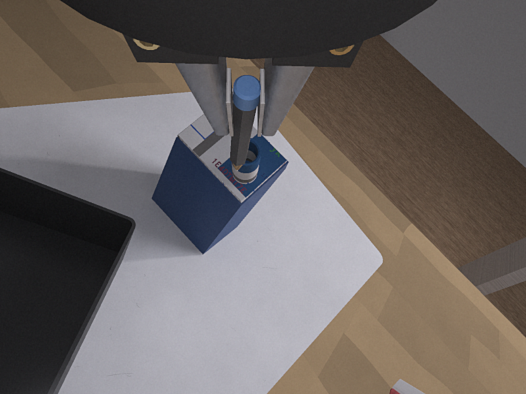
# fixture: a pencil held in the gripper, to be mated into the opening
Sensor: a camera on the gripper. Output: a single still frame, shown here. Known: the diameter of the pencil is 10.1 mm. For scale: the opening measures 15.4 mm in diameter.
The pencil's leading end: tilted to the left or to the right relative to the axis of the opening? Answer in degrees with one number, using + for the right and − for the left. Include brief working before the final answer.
Leading end at (236, 170)
50 mm back along its center line: (240, 139)
If it were straight, that would be at (236, 139)
The difference has a component of 4.4 px to the right
At about 2.03 px/mm, that's 4.4 / 2.03 = 2.2 mm
Its rear end leans asin(2.2 / 50) = 3° that way, so its leading end points to the left
Answer: -3
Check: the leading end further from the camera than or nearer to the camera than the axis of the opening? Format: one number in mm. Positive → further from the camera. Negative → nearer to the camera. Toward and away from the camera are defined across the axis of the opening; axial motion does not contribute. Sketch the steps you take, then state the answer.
Leading end at (236, 170), opening at (246, 151)
Gap along the axis ≈ 0.2 mm
Pushed straight in, it lands at (236, 170)
Its miss has a component of 20.0 px nearer to the camera
Scale that way ≈ 1.45 px/mm
Offset = 20.0 / 1.45 = 13.8 mm
Answer: -13.8
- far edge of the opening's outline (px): (246, 140)
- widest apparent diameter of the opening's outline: 23 px
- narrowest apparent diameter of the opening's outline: 22 px
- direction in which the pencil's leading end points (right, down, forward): [-0.12, 0.23, 0.97]
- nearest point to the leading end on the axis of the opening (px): (246, 151)
